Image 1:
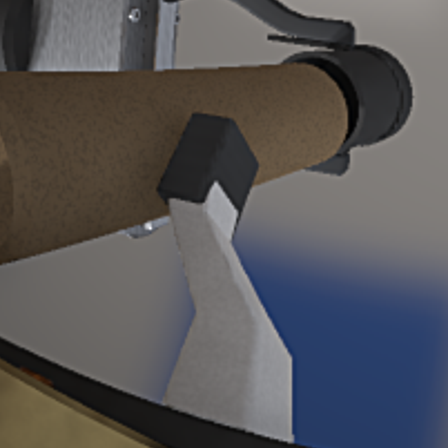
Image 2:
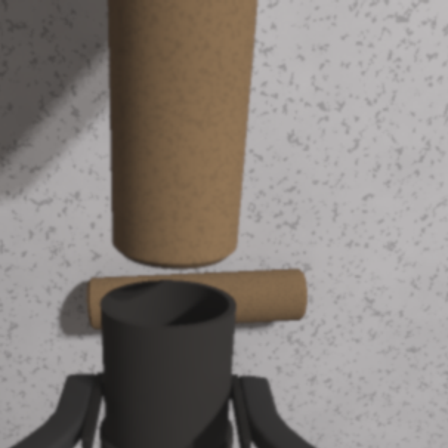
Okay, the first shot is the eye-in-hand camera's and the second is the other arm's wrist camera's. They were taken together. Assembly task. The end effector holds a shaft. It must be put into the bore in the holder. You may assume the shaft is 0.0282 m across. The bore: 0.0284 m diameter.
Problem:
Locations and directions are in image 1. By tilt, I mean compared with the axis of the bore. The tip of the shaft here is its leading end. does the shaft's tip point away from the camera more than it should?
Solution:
no
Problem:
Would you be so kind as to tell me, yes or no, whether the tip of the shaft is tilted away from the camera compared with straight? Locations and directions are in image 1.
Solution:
No
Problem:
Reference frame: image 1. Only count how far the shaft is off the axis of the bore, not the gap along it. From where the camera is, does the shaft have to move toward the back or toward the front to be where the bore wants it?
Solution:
back
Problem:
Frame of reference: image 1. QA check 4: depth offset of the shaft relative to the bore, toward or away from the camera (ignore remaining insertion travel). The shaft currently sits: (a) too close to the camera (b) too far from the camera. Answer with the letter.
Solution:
a
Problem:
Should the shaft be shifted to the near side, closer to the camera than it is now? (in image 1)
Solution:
No
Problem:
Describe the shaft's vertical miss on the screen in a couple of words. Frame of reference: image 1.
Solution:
Too far down
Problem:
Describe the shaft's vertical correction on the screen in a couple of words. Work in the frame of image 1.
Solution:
Move it up
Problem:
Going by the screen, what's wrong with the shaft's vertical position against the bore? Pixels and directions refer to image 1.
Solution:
It's low
